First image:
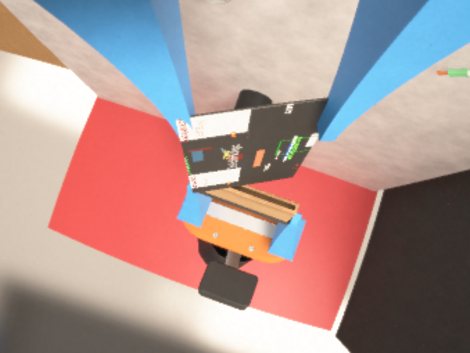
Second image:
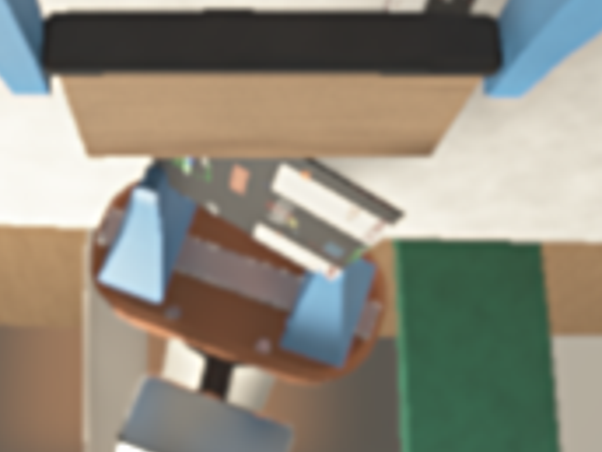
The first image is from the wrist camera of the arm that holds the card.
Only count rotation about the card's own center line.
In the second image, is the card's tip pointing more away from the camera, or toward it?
toward
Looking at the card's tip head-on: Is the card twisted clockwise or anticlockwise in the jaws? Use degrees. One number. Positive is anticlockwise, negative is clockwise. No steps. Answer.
-10
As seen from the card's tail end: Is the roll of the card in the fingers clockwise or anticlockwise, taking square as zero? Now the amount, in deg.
10° anticlockwise
